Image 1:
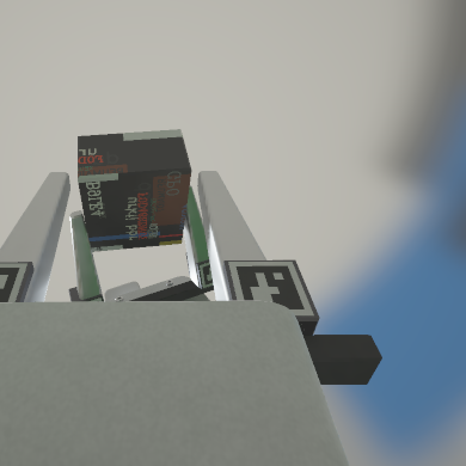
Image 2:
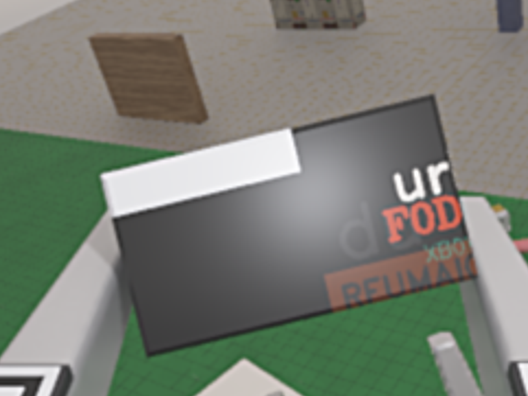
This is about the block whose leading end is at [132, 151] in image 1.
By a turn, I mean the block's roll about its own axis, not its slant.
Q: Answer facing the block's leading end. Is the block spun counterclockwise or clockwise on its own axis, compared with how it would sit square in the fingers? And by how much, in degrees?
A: 13 degrees clockwise
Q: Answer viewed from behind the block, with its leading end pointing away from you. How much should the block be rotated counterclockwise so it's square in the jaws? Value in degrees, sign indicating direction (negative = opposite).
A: -13
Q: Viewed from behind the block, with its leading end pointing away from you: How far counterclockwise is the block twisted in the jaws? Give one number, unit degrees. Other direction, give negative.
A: 13
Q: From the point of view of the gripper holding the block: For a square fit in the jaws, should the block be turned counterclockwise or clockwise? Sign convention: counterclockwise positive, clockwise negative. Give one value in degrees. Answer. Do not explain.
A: -13
